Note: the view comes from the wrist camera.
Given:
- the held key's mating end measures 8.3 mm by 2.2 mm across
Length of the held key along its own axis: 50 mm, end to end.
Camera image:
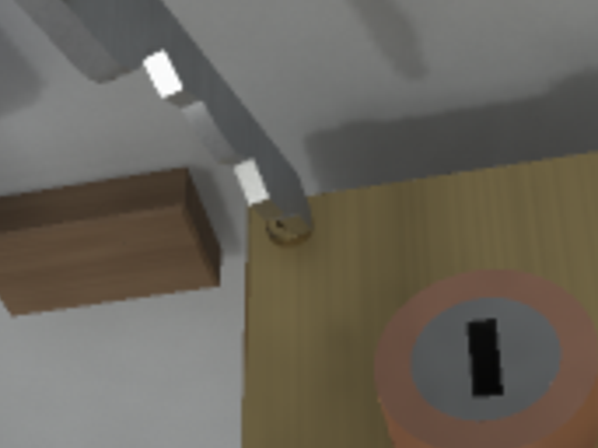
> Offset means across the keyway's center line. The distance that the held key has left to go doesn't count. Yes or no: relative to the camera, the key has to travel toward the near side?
Yes
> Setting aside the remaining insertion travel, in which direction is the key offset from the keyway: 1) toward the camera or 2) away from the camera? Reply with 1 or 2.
2
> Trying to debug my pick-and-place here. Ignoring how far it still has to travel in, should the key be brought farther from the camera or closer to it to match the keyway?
Closer
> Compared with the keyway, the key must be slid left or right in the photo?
Right
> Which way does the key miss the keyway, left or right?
left
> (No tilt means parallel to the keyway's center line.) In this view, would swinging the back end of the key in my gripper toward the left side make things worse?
Yes
